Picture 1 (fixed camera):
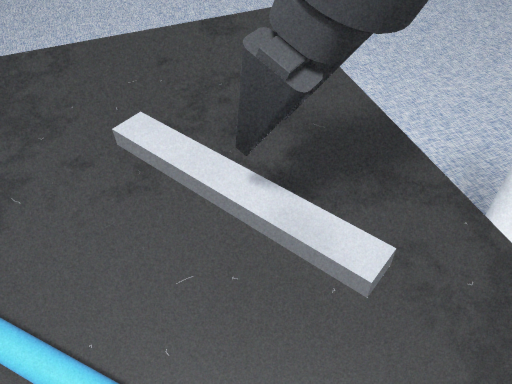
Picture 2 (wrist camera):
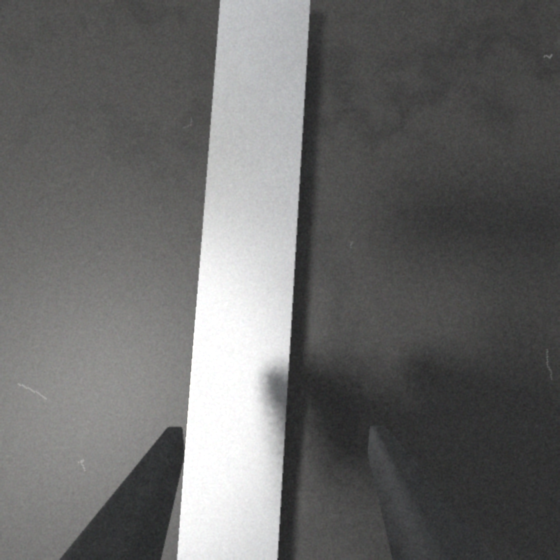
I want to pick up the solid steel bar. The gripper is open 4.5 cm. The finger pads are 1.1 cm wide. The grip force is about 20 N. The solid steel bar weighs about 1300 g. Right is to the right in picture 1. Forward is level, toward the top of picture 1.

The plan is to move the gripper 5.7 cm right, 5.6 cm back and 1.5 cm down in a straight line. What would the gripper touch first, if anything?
Nothing
